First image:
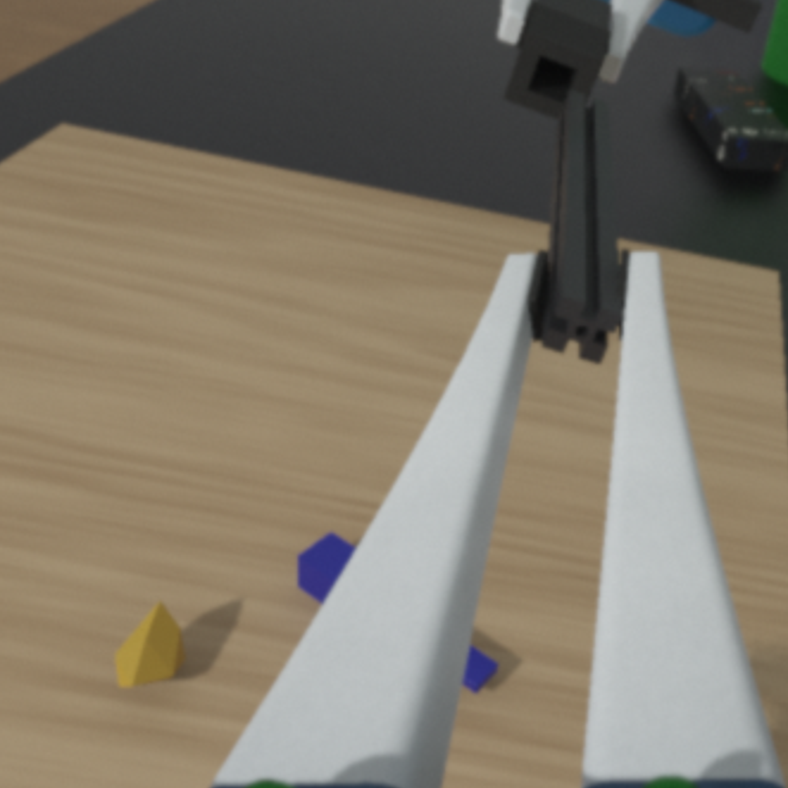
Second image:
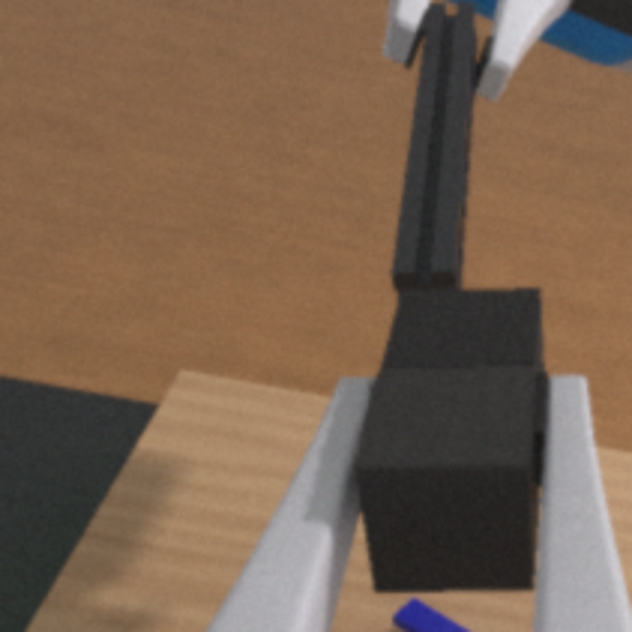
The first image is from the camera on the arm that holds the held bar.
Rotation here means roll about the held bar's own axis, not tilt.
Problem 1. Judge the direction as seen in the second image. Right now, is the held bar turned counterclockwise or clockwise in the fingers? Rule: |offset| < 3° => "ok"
Counterclockwise
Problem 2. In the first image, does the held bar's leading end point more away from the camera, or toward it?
Away
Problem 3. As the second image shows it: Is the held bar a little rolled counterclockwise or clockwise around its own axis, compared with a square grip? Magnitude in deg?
Counterclockwise, 25°
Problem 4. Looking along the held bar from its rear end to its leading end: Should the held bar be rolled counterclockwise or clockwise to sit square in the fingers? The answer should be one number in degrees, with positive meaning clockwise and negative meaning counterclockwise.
-25
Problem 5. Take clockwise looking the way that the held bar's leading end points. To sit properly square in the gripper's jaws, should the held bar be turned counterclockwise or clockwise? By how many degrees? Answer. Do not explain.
Counterclockwise, 25°
